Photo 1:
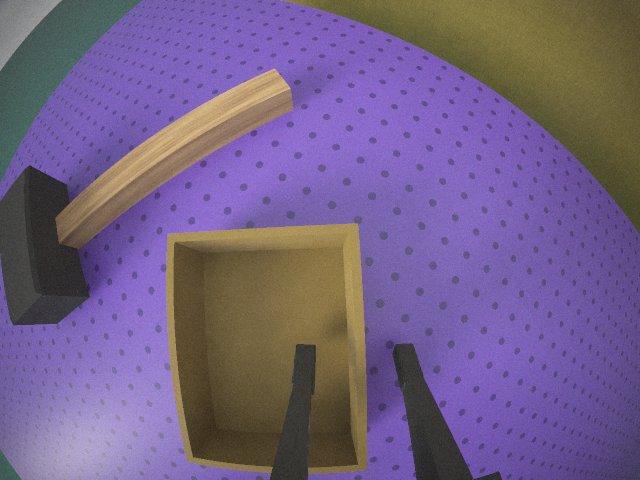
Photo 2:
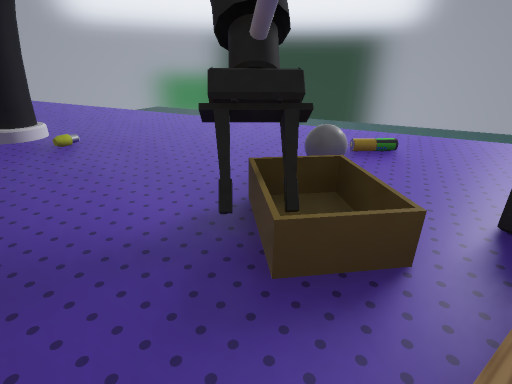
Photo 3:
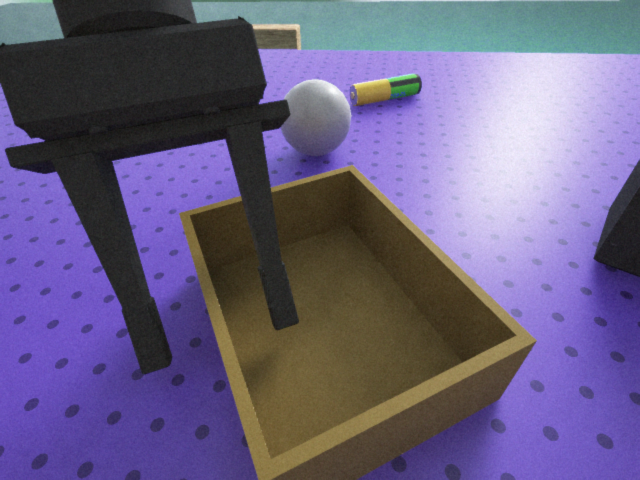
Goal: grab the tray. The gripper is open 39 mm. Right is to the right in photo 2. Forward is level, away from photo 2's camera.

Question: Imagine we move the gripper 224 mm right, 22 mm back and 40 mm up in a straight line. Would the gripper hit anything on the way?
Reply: Yes.
